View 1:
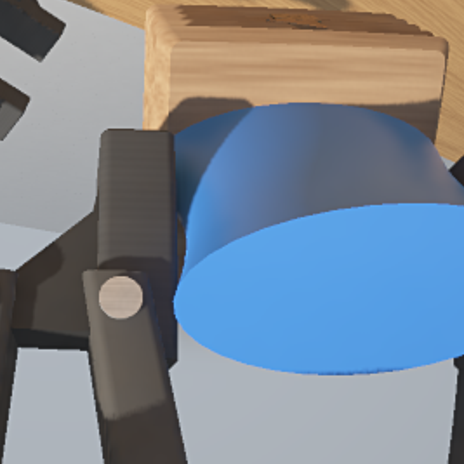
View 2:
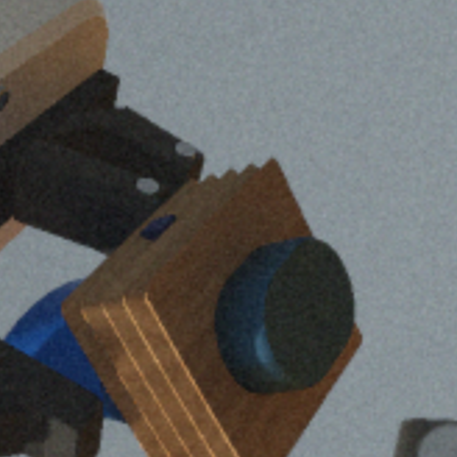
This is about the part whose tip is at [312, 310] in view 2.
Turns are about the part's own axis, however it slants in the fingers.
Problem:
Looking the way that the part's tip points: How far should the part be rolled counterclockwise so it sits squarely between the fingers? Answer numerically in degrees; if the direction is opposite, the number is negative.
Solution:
-2
